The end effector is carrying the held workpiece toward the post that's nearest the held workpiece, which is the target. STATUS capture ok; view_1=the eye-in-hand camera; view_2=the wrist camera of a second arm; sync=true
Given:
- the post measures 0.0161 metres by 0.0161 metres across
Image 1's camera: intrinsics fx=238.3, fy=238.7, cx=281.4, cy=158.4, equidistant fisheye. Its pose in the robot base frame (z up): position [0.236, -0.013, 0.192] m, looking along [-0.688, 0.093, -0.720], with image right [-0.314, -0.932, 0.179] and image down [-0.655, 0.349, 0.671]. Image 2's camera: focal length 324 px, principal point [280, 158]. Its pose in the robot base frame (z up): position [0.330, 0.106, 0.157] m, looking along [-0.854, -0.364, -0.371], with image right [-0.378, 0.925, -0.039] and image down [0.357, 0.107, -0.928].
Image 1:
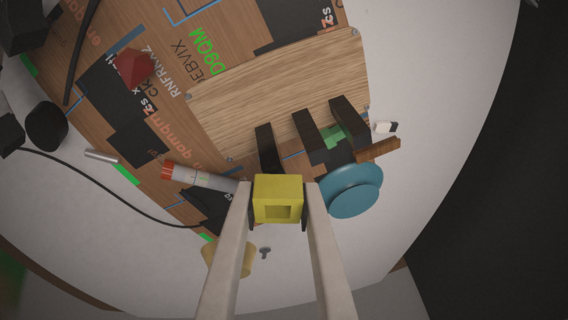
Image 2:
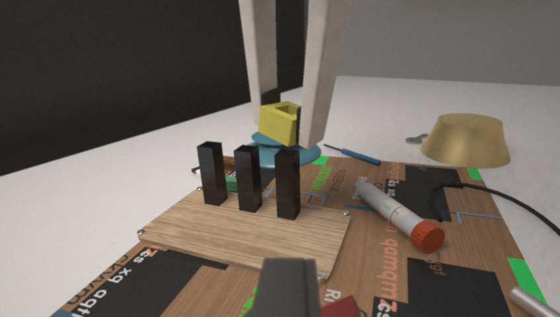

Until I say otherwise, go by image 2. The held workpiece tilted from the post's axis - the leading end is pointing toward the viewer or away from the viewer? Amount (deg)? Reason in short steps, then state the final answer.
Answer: If it were straight, the held workpiece would be seen about 72° from end-on
It's seen about 68° from end-on
Its rear end leans 72 - 68 = 4° toward the viewer, so its leading end points away from the viewer
=> Away, 4°

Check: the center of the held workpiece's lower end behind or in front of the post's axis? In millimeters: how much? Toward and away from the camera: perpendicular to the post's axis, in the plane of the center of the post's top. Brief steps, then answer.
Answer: Image 2: leading end at [286, 134], post at [287, 152]
Image 1: leading end at [278, 188], post at [274, 173]
Let g be the gap along the axis, d the offset away from image 2's camera, and s the offset to the right in image 2
s ≈ -0.2 mm
In image 2 it looks 14.5 mm out along the axis: 0.93 g + 0.36 d = 14.5
In image 1 it looks 0.3 mm across the axis (right is positive): 0.54 d - 0.84 s = 0.3
Solving: g = 15.5 mm, d = 0.2 mm
=> Behind, 0.2 mm

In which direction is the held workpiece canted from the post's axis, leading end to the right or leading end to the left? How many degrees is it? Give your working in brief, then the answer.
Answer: Leading end at [286, 134]
20 mm back along its center line: [289, 111]
If it were straight, that would be at [285, 110]
The difference has a component of 4.5 px to the right
At about 1.29 px/mm, that's 4.5 / 1.29 = 3.5 mm
Its rear end leans asin(3.5 / 20) = 10° that way, so its leading end points to the left
=> Left, 10°

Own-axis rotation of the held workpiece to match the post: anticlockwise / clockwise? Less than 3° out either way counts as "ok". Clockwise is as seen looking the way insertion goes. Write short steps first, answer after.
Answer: Across its leading end, its midline runs from [271, 127] to [302, 142]
Matched to the post, that would run from [267, 129] to [305, 140]
So it's rolled about 20° clockwise
=> Anticlockwise
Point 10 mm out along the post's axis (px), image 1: [276, 183]
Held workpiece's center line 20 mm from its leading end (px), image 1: [277, 211]
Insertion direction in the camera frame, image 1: [-0.18, -0.67, 0.72]
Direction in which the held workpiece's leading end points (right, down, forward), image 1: [0.00, -0.72, 0.69]
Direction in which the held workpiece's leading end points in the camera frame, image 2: [-0.14, 0.89, 0.44]
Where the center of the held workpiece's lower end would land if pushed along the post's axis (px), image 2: [286, 152]
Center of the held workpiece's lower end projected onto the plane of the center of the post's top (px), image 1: [274, 173]

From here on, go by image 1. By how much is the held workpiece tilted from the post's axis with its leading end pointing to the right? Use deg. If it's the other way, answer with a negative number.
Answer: 11

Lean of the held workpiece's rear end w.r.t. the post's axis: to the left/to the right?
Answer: Left
